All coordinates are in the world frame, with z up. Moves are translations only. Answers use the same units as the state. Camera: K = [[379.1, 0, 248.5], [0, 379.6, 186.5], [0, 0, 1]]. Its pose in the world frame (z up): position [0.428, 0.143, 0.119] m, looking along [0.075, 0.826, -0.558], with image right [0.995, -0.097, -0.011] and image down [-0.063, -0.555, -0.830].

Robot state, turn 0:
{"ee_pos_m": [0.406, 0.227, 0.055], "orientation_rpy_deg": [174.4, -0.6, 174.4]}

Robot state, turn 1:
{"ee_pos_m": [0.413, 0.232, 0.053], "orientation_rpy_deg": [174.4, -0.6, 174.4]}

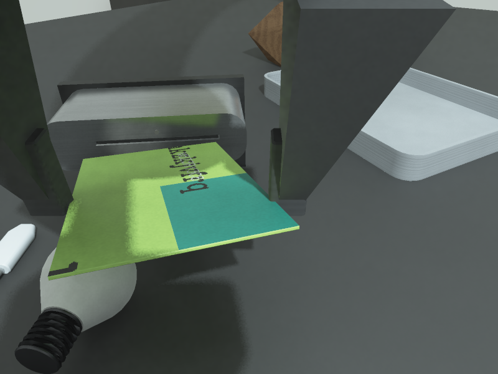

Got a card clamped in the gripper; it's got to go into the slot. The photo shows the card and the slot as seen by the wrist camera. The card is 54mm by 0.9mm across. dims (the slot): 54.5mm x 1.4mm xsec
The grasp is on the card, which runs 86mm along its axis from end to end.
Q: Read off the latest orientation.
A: [174.4, -0.6, 174.4]

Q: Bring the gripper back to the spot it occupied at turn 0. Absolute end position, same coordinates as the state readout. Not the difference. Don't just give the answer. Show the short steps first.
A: Now at [0.413, 0.232, 0.053]
Move by [-0.007, -0.005, 0.002]
x: 0.413 - 0.007 = 0.406
y: 0.232 - 0.005 = 0.227
z: 0.053 + 0.002 = 0.055
Answer: [0.406, 0.227, 0.055]

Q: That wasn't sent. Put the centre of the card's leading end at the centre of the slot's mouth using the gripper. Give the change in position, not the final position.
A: [0.000, 0.014, -0.002]
